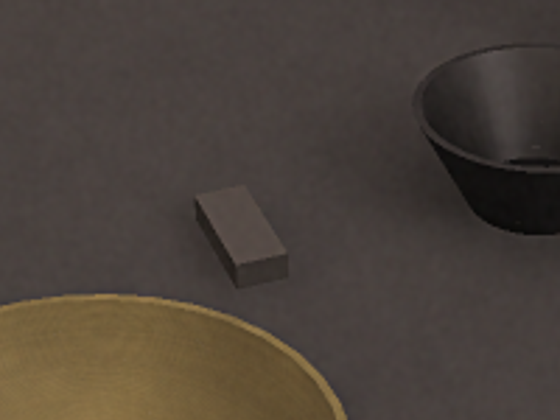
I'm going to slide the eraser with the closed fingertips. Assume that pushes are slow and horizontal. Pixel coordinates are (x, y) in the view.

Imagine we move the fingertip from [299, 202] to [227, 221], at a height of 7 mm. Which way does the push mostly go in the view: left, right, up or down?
left

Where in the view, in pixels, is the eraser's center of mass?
[240, 235]

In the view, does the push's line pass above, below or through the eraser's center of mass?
Above it

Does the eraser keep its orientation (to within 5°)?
No
